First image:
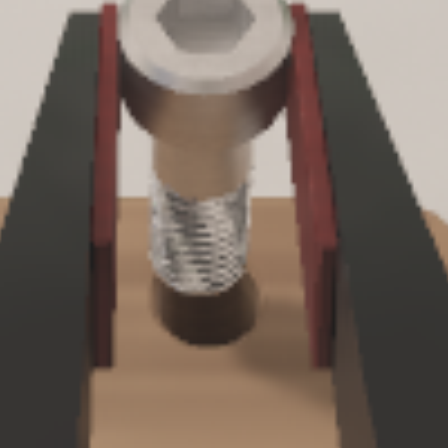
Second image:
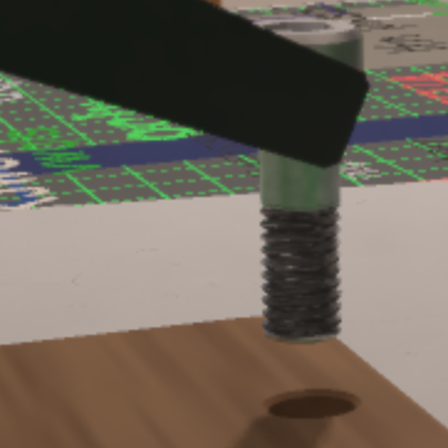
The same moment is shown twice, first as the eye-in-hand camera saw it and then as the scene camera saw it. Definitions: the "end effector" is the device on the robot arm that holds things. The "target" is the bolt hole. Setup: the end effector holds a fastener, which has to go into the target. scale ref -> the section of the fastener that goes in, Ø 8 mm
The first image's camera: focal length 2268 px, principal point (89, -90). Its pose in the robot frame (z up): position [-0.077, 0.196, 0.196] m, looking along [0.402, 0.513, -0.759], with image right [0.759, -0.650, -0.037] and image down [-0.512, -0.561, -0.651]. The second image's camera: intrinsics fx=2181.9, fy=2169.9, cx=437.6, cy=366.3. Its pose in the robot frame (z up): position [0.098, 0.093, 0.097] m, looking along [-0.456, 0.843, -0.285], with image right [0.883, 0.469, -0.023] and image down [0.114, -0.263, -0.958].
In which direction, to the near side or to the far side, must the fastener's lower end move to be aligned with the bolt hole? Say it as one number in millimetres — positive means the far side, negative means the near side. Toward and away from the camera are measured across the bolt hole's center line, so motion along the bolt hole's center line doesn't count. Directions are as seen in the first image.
0.4
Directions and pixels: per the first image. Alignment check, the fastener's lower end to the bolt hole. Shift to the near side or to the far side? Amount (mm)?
far side, 0.4 mm
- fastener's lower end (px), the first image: (199, 256)
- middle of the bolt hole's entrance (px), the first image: (208, 297)
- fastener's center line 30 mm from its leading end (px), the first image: (205, 19)
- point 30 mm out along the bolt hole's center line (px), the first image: (209, 82)
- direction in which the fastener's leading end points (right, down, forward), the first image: [0.02, 0.67, 0.74]
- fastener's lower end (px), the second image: (302, 333)
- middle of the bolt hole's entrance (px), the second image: (311, 403)
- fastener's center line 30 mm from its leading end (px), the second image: (297, 28)
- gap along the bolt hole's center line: 7.1 mm
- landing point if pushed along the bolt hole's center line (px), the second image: (305, 402)
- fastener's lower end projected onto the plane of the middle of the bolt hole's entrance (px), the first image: (199, 302)
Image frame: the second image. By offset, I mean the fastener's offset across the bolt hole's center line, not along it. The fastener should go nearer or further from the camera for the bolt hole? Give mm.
Nearer, 0.6 mm.
